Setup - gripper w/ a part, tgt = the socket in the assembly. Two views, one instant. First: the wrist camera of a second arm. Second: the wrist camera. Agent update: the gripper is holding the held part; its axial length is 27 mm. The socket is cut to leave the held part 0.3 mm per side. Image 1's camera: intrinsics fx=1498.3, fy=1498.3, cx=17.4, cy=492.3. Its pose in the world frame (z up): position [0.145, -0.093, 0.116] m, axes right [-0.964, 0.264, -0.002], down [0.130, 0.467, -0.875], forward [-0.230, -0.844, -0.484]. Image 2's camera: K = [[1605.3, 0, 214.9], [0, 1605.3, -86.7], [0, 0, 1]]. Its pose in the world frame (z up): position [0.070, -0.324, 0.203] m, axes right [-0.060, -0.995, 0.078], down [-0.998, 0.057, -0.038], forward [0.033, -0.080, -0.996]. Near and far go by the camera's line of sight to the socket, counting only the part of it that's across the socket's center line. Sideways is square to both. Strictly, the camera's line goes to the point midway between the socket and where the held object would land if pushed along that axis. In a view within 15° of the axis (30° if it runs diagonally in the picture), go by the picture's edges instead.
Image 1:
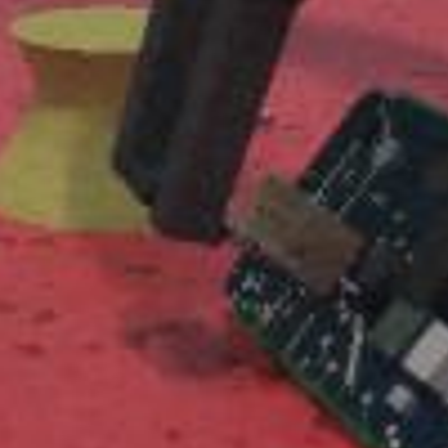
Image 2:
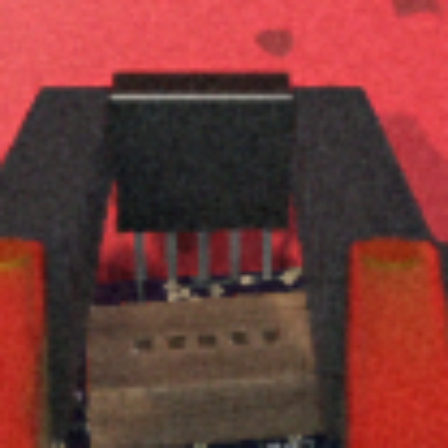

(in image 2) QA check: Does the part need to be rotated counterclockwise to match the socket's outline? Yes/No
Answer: Yes
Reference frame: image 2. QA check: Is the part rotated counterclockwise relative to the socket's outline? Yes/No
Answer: No
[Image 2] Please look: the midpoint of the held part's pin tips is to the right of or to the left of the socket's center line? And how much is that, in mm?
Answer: 0 mm
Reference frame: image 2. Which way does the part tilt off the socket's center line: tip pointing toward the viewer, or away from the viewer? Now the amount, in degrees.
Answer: toward, 3°
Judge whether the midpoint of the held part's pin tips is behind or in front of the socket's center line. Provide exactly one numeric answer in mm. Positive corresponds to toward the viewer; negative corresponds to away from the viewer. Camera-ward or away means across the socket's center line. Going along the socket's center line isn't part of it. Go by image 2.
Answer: -7
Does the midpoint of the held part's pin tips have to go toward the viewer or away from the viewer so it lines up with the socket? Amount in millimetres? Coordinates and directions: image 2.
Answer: toward, 7 mm
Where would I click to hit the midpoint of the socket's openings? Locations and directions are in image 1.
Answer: [277, 218]
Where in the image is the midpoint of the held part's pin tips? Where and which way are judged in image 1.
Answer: [244, 240]
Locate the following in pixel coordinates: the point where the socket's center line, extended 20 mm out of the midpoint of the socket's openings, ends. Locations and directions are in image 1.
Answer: [198, 162]
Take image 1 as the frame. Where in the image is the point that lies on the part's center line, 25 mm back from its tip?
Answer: [139, 176]
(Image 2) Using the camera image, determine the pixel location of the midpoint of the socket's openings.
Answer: [206, 339]
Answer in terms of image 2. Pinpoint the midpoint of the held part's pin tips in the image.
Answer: [203, 277]
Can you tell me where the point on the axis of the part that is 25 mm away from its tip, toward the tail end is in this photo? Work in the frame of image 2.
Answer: [201, 98]
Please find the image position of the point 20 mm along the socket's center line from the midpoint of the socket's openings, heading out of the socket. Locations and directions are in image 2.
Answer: [205, 206]
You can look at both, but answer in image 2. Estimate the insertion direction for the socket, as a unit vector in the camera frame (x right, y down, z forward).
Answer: [0.00, 0.83, 0.56]
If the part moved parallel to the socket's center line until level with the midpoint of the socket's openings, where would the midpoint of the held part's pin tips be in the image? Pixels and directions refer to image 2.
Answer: [203, 293]
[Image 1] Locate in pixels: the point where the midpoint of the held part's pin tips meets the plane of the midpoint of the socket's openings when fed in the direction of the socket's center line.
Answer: [254, 247]
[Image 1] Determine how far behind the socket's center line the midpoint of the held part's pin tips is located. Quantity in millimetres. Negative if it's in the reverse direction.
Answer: 0
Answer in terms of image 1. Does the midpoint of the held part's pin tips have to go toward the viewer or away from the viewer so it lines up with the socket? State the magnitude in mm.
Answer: 0 mm
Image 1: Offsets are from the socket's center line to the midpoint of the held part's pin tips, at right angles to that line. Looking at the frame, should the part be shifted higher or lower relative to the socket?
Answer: Higher
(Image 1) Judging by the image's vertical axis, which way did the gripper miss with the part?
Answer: Down
